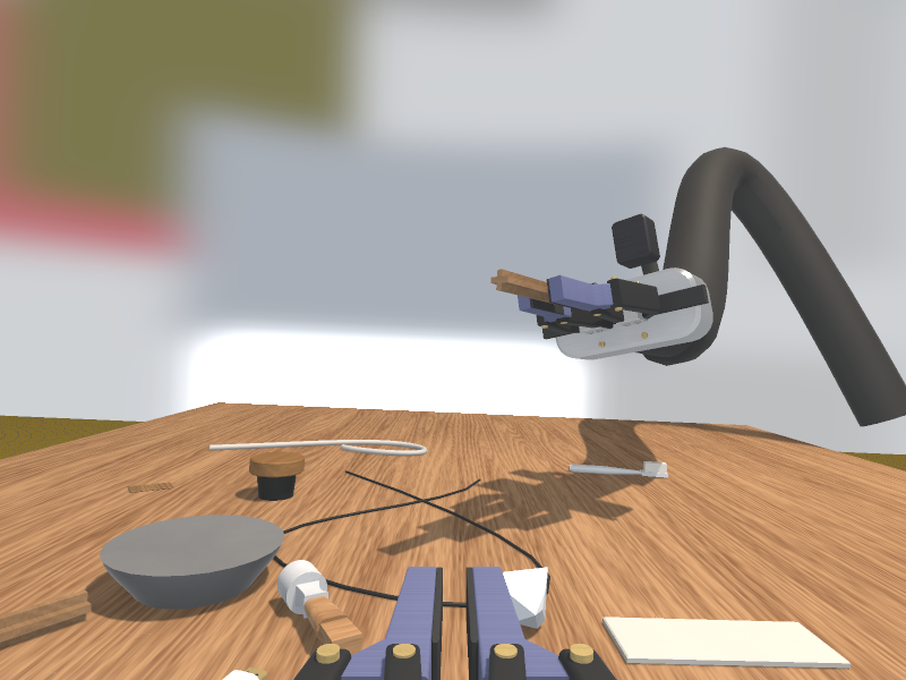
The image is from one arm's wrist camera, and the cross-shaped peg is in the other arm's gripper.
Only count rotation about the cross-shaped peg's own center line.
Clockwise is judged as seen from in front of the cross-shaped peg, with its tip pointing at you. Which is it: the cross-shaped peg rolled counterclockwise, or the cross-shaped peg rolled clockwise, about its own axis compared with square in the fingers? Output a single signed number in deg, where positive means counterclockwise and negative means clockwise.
-13

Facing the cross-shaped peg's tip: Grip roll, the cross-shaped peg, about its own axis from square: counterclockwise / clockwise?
clockwise

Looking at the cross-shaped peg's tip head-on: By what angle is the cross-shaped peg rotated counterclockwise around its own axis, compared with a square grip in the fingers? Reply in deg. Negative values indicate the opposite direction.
-13

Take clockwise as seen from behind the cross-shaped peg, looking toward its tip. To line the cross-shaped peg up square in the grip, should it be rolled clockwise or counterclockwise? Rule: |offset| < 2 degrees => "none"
clockwise
